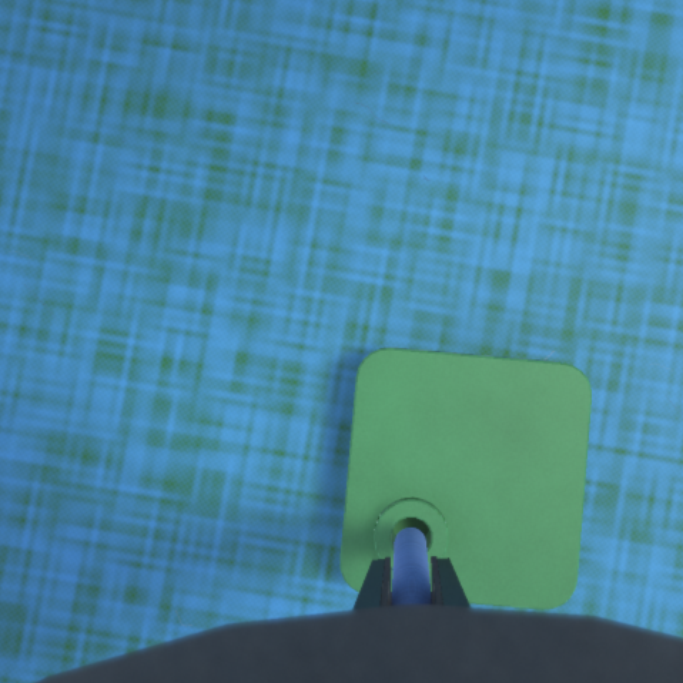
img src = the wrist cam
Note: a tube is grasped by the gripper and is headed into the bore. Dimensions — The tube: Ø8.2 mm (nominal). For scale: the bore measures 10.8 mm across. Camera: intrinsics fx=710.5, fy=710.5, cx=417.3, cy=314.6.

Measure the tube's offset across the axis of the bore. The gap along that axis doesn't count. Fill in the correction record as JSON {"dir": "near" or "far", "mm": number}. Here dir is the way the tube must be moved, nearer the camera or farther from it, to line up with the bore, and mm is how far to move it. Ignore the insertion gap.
{"dir": "far", "mm": 0.7}
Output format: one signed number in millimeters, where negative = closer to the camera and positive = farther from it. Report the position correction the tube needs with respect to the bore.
0.7
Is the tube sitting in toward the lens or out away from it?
in
